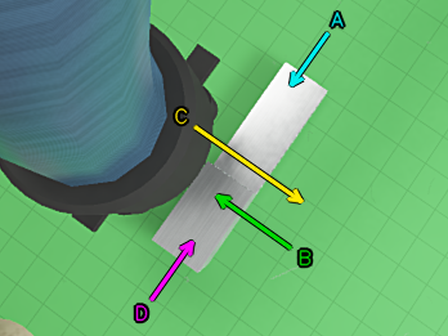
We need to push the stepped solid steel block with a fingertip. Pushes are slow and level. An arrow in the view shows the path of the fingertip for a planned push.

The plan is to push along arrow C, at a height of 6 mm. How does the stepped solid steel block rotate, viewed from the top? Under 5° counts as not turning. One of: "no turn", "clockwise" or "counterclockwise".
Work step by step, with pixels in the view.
The push goes from [195, 127] to [300, 200].
In the view, it goes mostly right.
The center of mass is at [229, 185].
The push's line passes above the center of mass.
Pushing right, above the center of mass, turns it clockwise.
Answer: clockwise
